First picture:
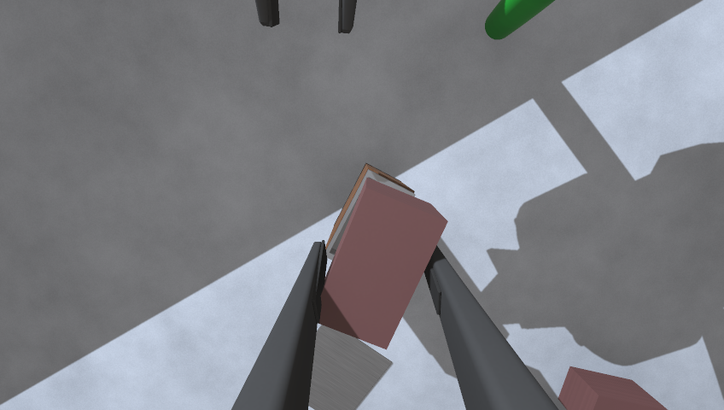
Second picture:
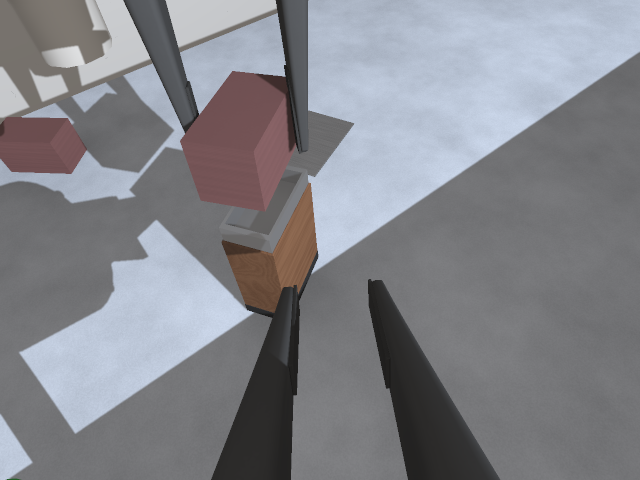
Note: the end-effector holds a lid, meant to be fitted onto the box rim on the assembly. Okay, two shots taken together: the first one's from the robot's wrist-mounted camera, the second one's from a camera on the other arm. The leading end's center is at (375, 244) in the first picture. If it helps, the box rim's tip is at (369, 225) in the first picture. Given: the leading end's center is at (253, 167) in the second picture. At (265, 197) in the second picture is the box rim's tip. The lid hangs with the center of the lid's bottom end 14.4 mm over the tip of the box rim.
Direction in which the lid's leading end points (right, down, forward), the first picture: [0.02, -0.19, 0.98]
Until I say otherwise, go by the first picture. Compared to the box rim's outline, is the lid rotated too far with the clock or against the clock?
against
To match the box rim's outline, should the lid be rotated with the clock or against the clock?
with
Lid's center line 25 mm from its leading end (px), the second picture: (243, 116)
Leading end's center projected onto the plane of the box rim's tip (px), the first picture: (374, 235)
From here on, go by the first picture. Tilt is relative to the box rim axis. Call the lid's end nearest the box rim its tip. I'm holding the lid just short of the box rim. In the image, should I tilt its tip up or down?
Down
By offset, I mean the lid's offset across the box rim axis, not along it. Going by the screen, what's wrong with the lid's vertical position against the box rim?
It's low
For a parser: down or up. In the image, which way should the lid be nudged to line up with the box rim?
up
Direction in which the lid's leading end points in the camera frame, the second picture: [0.04, 0.64, 0.77]
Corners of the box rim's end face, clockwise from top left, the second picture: (261, 159), (307, 169), (269, 240), (218, 227)
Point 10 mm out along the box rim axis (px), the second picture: (261, 181)
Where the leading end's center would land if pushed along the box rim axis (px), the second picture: (259, 190)
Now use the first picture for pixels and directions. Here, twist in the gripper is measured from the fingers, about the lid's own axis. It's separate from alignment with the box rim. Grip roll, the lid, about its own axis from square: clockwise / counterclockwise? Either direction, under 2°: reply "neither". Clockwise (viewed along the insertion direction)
Clockwise
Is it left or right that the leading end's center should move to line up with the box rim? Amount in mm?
Left, 2.3 mm
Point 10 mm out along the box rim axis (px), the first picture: (369, 231)
